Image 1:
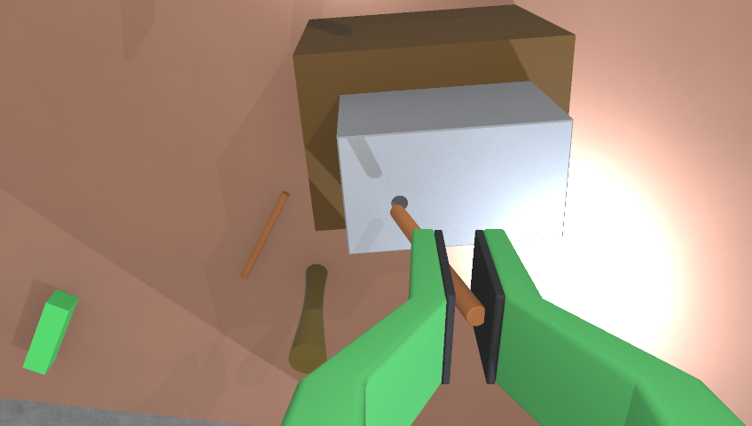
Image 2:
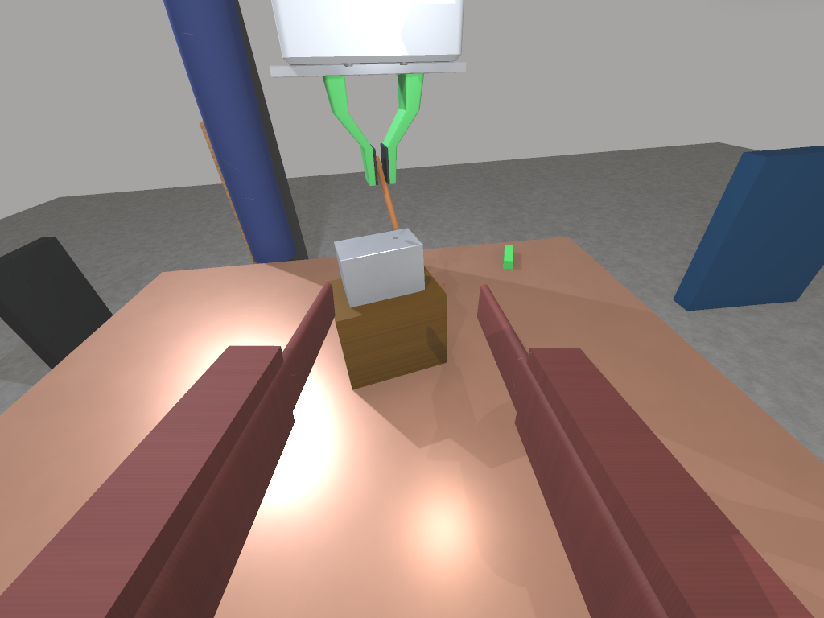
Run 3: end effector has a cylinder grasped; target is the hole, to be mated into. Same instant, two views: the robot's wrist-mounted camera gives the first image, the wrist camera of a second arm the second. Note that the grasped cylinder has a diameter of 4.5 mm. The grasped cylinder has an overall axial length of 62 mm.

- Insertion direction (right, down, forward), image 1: [-0.04, -0.44, 0.90]

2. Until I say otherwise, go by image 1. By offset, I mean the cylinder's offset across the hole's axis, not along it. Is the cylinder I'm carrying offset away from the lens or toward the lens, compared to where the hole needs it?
It's offset toward the lens.

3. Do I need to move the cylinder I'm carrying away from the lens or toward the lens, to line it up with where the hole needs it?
I need to move it away from the lens.
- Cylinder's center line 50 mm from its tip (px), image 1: (455, 288)
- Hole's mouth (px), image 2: (395, 237)

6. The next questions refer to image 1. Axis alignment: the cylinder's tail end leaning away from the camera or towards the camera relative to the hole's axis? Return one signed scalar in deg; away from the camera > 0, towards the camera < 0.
-5

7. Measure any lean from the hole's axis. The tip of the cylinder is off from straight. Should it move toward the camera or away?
toward
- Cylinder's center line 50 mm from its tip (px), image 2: (380, 173)

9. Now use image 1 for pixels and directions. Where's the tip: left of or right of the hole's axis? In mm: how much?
Left, 1.1 mm

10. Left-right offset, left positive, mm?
1.1 mm

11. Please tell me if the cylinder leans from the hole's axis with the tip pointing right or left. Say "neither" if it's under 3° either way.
Left

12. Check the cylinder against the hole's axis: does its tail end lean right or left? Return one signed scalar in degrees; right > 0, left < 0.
12
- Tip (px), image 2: (396, 228)
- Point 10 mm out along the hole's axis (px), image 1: (401, 217)
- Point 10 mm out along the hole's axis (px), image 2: (394, 227)
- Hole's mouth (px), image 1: (399, 203)
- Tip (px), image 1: (397, 211)
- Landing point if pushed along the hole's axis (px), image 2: (397, 238)
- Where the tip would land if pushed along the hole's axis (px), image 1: (395, 198)
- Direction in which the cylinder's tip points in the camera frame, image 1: [-0.23, -0.33, 0.92]
